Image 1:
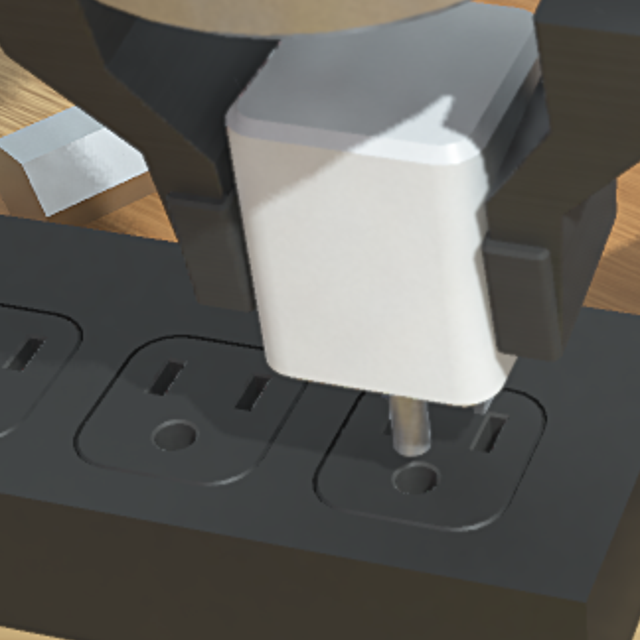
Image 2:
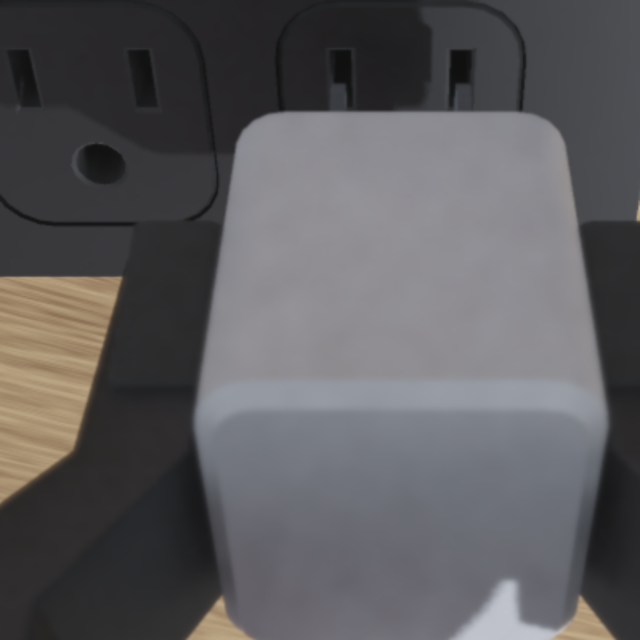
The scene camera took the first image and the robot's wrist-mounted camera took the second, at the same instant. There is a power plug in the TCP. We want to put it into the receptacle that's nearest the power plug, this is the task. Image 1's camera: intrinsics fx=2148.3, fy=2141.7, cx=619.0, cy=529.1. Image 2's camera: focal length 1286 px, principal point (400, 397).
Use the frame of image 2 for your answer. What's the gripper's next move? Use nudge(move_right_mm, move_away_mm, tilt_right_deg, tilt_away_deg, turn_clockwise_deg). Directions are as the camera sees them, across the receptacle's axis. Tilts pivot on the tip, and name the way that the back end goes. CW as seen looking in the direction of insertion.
nudge(0.0, 0.0, 0, 0, 0)
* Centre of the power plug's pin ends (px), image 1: (428, 417)
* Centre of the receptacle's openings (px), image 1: (431, 448)
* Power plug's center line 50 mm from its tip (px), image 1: (392, 84)
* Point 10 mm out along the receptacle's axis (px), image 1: (425, 390)
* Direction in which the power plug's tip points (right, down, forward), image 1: [0.02, 0.72, 0.69]
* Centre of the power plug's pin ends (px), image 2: (400, 149)
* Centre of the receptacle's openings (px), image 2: (400, 121)
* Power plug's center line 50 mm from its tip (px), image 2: (401, 512)
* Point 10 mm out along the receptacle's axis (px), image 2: (400, 175)
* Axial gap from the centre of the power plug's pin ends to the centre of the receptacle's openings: 5.4 mm
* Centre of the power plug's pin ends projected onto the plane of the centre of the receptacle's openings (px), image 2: (400, 121)
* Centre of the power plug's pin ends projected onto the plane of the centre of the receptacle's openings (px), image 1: (431, 448)
